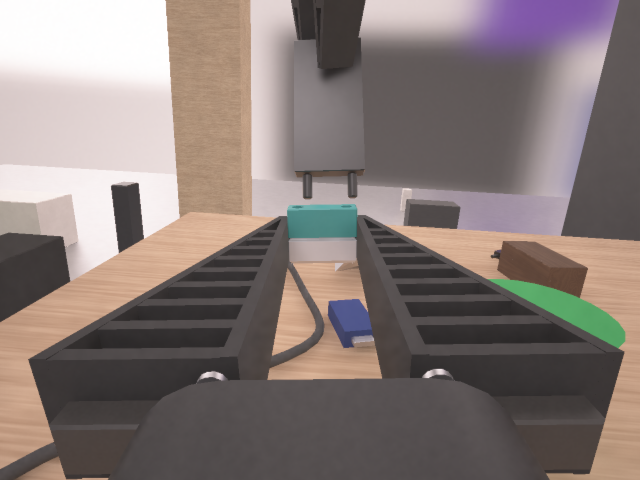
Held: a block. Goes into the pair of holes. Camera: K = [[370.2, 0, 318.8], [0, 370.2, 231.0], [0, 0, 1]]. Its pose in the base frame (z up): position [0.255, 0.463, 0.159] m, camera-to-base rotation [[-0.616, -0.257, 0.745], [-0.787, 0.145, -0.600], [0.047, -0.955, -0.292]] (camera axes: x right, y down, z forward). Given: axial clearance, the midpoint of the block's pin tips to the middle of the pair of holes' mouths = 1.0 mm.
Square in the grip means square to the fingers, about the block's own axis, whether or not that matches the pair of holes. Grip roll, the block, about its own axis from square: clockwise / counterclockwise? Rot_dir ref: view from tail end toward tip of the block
clockwise

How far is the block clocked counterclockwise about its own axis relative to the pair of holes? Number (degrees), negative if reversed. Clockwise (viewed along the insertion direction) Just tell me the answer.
-2

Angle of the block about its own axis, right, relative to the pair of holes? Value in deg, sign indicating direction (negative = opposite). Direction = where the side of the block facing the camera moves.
-2

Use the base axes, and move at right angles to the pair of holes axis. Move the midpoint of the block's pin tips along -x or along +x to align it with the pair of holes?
-x

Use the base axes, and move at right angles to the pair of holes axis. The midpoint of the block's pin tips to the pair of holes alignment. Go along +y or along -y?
+y

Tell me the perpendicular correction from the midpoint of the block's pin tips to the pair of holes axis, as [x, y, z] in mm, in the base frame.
[-7.3, 10.4, -0.2]

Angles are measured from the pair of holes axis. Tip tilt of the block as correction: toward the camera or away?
As correction, the tip should be tilted 25° away from the camera.

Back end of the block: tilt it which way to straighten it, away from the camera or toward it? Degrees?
Toward the camera, 25°

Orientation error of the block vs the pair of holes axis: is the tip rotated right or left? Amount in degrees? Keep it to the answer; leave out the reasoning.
0°

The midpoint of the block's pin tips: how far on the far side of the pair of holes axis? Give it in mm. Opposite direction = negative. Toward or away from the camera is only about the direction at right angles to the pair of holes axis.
+12.2

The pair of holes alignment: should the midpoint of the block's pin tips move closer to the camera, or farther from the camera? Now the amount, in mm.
closer, 12.2 mm
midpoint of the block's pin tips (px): [330, 198]
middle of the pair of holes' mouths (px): [322, 206]
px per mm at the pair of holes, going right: 2.4
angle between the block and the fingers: 41°
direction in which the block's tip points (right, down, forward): [0.01, 0.99, -0.15]
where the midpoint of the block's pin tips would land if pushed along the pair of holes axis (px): [330, 200]
